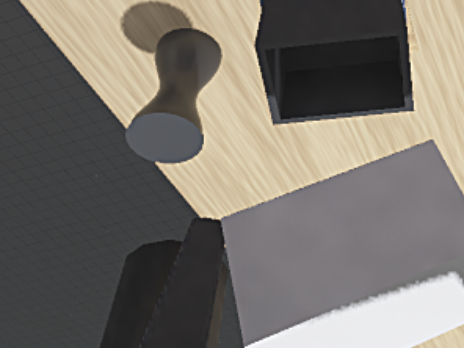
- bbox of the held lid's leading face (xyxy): [220, 137, 433, 288]
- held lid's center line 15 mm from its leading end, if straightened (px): [339, 290]
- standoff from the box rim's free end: 32 mm
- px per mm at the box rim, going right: 4.2
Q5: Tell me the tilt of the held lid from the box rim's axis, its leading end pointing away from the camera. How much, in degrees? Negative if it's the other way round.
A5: -9
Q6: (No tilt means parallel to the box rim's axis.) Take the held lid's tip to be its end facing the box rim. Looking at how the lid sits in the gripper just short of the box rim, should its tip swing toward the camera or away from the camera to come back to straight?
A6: Its tip should swing 9° away from the camera.
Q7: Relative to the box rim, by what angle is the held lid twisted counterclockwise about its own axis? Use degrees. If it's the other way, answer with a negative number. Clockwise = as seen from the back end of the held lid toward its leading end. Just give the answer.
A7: +1
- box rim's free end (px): [337, 79]
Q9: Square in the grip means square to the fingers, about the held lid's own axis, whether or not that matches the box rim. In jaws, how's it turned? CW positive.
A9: -22°
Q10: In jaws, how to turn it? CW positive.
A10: +22°
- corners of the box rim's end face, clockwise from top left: [254, 45], [407, 29], [414, 110], [273, 125]
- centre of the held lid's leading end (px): [339, 216]
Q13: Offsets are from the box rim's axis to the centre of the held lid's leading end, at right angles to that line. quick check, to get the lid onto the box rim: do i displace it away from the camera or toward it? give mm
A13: toward the camera, 8 mm
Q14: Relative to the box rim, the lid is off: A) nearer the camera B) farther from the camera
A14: B
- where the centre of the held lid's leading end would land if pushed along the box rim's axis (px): [338, 105]
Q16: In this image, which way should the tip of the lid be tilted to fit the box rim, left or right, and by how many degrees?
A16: Right, 18 degrees
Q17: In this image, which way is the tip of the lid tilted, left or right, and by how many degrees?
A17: Left, 18 degrees
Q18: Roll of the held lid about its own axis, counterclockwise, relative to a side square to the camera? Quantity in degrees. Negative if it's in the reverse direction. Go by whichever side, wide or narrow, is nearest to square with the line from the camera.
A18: -4
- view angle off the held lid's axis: 63°
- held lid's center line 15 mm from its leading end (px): [366, 293]
